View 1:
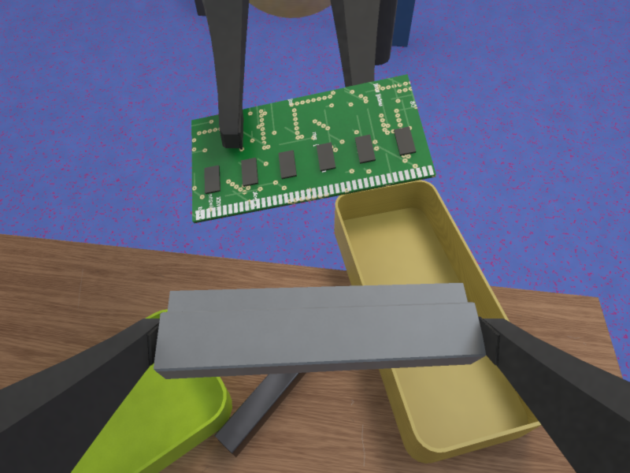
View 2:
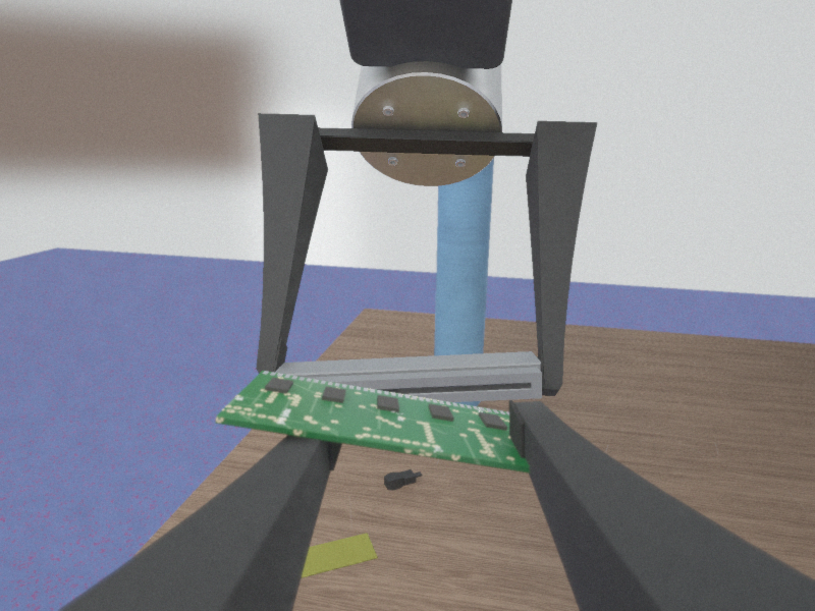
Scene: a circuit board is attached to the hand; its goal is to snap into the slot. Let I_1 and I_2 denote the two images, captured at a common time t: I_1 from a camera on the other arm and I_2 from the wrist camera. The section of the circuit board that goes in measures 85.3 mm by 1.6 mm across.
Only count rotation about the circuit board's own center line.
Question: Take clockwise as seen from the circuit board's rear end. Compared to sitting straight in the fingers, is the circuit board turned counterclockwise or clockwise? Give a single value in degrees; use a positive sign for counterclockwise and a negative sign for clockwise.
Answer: -13
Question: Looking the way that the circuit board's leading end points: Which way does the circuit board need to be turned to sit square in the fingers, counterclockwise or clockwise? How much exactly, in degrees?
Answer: counterclockwise, 13 degrees
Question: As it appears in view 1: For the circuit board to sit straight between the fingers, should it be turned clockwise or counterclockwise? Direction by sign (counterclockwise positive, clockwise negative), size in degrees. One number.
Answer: -13
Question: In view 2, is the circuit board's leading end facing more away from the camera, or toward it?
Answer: away
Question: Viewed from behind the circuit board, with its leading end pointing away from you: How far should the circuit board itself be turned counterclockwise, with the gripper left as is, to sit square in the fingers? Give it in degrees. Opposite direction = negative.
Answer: 13
